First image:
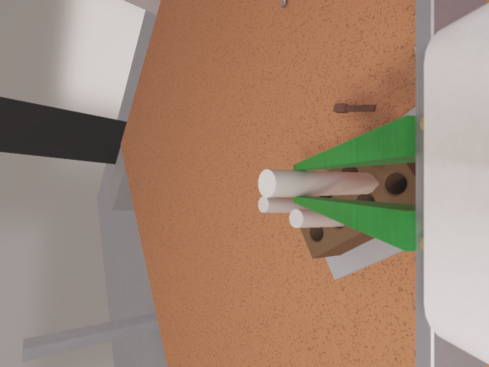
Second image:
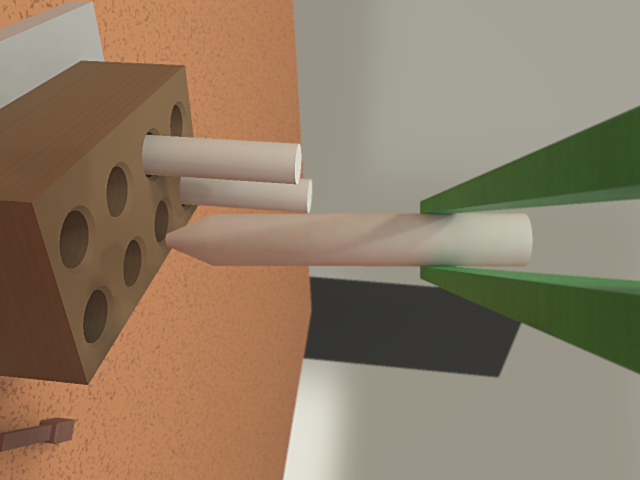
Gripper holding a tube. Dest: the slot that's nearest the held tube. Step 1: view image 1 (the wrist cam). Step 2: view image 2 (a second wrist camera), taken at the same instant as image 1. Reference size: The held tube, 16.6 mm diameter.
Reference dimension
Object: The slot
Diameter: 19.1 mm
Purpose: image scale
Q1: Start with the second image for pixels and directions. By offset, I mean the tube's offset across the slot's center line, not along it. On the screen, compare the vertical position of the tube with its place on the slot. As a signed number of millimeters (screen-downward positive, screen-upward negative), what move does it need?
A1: +2 mm
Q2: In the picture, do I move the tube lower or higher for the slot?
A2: Move it lower in the picture.
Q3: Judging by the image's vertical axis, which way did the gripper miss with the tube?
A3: Up
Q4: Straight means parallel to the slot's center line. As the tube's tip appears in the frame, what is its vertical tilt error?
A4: Tip tilted down
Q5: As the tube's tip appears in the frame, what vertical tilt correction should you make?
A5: Tip tilted up
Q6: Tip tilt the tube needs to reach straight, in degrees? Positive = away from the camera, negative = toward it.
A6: +3°
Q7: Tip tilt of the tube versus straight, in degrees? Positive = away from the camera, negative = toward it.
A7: -3°
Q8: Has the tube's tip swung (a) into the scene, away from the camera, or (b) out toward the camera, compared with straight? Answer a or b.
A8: b
